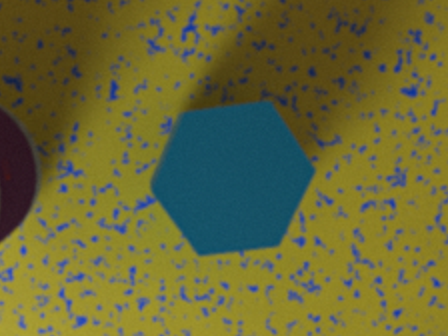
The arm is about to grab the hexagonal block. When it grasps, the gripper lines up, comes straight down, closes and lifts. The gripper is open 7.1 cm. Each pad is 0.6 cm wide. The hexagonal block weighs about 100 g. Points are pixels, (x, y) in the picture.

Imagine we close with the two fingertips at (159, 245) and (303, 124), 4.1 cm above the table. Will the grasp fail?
No.
